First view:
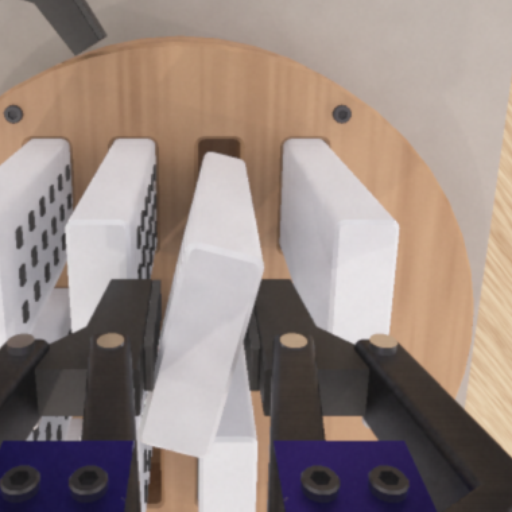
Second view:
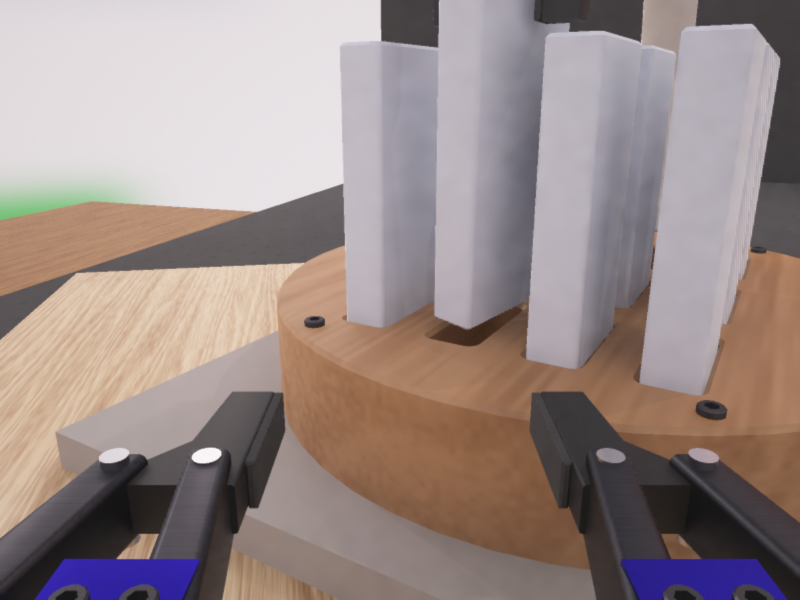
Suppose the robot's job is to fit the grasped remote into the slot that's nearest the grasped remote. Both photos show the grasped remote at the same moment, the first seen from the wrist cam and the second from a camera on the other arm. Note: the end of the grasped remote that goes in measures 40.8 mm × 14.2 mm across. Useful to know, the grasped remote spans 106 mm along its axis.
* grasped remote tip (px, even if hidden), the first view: x=211, y=211
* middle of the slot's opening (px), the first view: x=218, y=197
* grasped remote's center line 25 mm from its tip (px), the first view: x=209, y=231
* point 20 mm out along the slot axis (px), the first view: x=221, y=216
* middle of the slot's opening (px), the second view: x=478, y=319
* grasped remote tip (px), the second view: x=492, y=304
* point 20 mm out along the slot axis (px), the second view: x=481, y=257
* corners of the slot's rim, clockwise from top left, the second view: x=425, y=336, x=484, y=298, x=525, y=305, x=472, y=345
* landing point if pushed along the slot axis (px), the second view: x=491, y=317
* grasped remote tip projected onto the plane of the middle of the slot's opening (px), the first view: x=210, y=207

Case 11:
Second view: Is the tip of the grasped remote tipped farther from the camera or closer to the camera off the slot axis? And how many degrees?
5 degrees farther

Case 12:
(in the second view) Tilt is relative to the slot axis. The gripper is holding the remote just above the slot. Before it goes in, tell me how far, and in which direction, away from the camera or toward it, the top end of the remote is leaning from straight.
5 degrees, toward the camera

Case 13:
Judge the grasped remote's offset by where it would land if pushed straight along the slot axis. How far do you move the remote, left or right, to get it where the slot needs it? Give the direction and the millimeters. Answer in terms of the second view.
4.0 mm left

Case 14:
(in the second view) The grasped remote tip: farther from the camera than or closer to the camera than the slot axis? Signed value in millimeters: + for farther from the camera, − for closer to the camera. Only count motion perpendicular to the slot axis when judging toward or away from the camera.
2.4

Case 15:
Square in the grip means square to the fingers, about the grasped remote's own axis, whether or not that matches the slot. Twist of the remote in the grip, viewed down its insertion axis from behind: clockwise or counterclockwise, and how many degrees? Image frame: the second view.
Clockwise 14°

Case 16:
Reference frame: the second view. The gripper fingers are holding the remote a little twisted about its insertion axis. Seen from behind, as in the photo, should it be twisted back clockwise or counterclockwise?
Counterclockwise

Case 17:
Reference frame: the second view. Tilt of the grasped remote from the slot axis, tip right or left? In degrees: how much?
0 degrees

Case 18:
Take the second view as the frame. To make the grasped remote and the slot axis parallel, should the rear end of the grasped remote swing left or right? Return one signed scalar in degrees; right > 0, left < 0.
0

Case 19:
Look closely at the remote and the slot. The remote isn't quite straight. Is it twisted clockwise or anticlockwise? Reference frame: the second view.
clockwise

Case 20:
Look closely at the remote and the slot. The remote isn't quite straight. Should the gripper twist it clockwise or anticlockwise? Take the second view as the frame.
anticlockwise

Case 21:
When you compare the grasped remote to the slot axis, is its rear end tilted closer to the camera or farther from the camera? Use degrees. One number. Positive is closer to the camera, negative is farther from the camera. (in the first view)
5

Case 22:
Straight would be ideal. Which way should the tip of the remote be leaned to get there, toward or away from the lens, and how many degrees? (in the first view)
Toward the lens, 5°
